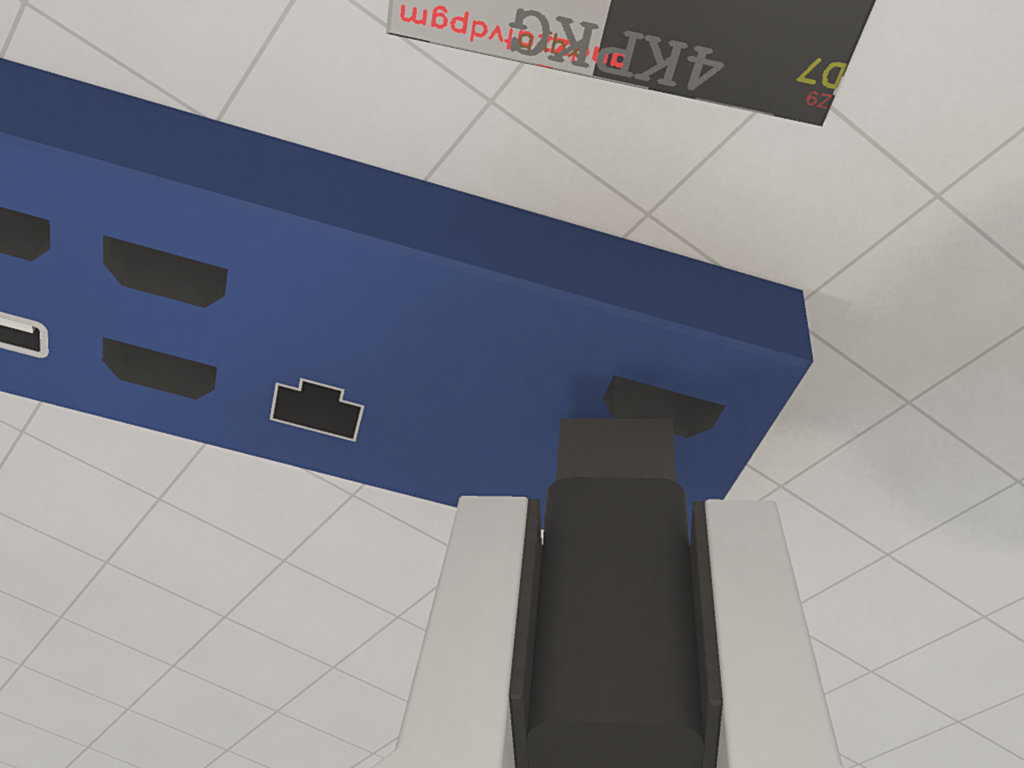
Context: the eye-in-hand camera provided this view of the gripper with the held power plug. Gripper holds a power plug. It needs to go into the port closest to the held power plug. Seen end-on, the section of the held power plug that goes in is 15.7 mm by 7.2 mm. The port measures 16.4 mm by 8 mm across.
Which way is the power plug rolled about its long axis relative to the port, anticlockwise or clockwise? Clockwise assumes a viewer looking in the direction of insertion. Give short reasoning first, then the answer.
Across its tip, its midline runs from (560, 437) to (671, 438)
Matched to the port, that would run from (563, 423) to (668, 452)
So it's rolled about 19° anticlockwise
Final answer: Anticlockwise
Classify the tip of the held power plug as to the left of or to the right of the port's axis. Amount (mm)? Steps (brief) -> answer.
Tip at (616, 437), port at (659, 409)
Gap along the axis ≈ 2.2 mm
Pushed straight in, it lands at (616, 426)
Its miss has a component of 42.9 px to the left
Scale that way ≈ 7.09 px/mm
Offset = 42.9 / 7.09 = 6.1 mm
Final answer: Left, 6.1 mm
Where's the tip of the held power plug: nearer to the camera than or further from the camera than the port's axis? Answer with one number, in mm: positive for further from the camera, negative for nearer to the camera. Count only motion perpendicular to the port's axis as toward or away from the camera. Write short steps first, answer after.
Tip at (616, 437), port at (659, 409)
Gap along the axis ≈ 2.2 mm
Pushed straight in, it lands at (616, 426)
Its miss has a component of 18.3 px further from the camera
Scale that way ≈ 4.99 px/mm
Offset = 18.3 / 4.99 = 3.7 mm
Final answer: 3.7
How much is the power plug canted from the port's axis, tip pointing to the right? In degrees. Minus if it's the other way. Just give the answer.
-2
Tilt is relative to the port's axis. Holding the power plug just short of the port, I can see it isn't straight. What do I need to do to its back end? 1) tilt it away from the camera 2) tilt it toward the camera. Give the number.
1
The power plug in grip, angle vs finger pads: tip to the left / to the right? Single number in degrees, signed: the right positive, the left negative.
0
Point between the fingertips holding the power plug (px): (615, 551)
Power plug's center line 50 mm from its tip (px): (614, 740)
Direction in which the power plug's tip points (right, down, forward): [0.08, -0.59, 0.80]
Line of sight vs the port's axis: 45 deg
